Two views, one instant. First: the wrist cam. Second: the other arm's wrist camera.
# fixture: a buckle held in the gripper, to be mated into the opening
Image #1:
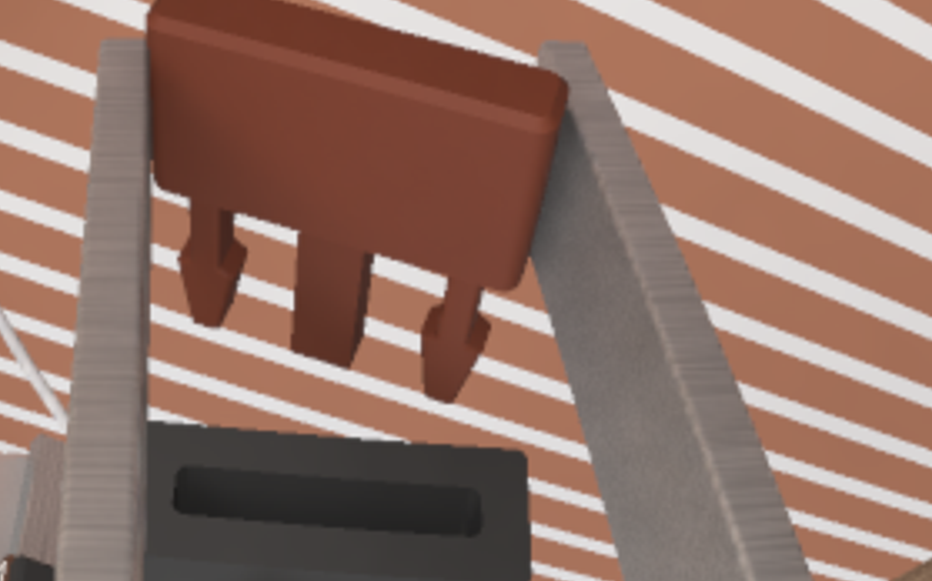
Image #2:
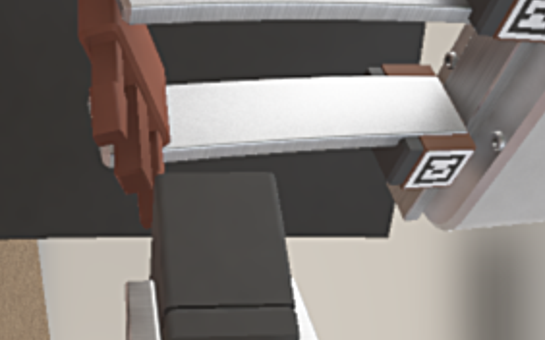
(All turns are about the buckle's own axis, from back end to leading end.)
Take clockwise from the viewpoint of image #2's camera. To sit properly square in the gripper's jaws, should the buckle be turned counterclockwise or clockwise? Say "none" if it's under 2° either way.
Clockwise
